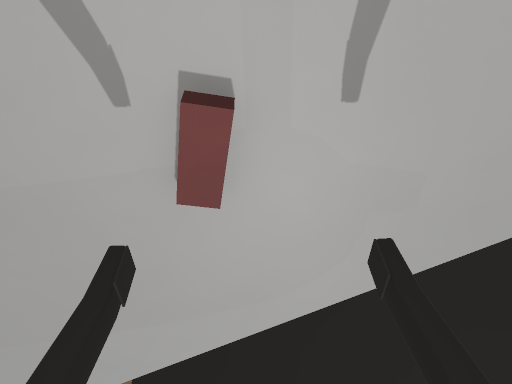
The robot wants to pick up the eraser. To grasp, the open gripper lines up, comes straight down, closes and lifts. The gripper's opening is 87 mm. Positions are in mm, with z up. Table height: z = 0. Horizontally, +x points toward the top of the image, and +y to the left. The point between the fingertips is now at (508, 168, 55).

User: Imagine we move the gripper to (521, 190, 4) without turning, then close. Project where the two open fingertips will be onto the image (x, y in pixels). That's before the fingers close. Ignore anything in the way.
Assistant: (104, 152) and (297, 148)

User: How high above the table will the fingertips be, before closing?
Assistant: 4 mm

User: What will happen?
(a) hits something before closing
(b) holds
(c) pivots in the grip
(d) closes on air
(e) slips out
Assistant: b
